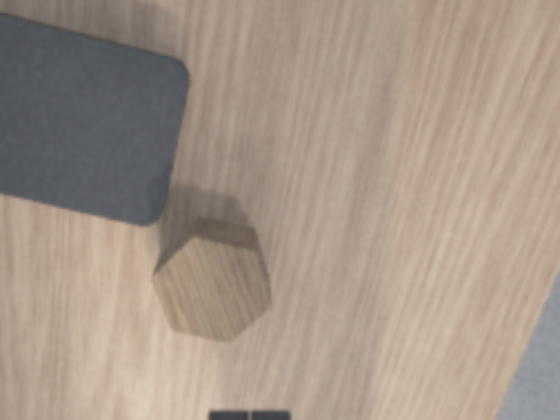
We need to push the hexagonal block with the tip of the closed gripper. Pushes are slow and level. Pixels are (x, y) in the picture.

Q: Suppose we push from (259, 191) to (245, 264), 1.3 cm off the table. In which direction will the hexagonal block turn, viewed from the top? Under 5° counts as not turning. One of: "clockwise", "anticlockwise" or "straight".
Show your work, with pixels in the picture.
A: In the picture, it goes mostly down.
The center of mass is at (213, 278).
The push's line passes right of the center of mass.
Pushing down, right of the center of mass, turns it clockwise.
Answer: clockwise
